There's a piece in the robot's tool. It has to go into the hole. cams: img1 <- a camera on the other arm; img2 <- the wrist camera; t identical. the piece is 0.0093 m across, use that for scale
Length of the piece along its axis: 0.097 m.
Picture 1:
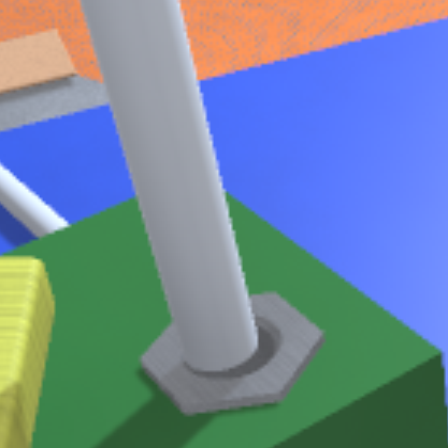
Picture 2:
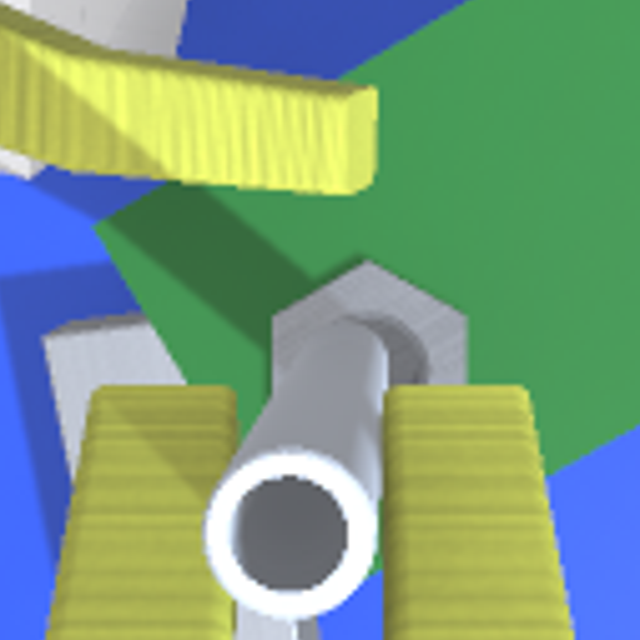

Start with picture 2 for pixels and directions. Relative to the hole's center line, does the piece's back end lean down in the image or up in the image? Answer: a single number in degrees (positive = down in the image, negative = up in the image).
-1

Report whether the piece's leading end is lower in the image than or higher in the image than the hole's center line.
Higher

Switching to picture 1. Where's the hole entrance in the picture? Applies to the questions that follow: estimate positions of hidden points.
(231, 345)

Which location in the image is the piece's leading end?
(220, 346)

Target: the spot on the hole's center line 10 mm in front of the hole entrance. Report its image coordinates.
(216, 281)

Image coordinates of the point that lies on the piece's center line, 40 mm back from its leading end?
(140, 39)

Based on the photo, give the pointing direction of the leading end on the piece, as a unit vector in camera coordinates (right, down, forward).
[0.16, 0.79, 0.59]

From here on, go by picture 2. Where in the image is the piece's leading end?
(343, 365)

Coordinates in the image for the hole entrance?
(368, 371)

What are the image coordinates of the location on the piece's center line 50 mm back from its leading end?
(324, 425)

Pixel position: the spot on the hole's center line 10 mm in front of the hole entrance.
(367, 382)

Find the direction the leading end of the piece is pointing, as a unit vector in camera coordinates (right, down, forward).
[0.05, -0.14, 0.99]

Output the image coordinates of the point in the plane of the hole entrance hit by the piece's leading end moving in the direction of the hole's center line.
(344, 363)

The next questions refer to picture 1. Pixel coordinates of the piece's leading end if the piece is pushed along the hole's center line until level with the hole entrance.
(223, 359)

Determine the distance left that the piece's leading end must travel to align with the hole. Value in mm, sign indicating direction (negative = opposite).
-1
